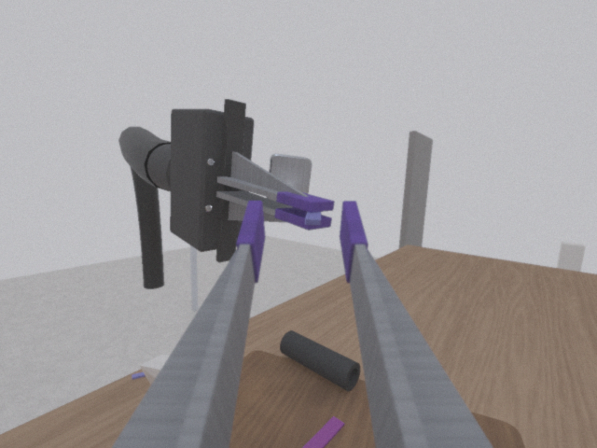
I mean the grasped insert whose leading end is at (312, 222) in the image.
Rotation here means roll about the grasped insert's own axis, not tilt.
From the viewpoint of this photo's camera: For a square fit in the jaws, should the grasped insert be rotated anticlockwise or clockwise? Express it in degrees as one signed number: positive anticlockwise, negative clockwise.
-6
